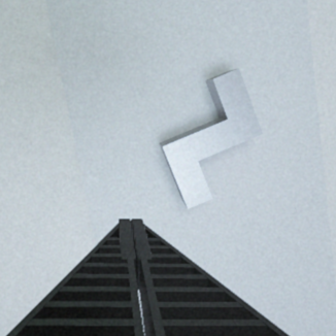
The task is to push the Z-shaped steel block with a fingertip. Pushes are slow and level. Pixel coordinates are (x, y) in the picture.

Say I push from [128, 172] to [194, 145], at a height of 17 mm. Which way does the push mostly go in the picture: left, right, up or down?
right

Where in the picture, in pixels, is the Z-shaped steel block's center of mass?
[208, 138]

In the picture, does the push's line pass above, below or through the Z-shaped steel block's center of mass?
Through it

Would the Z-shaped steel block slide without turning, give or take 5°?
Yes
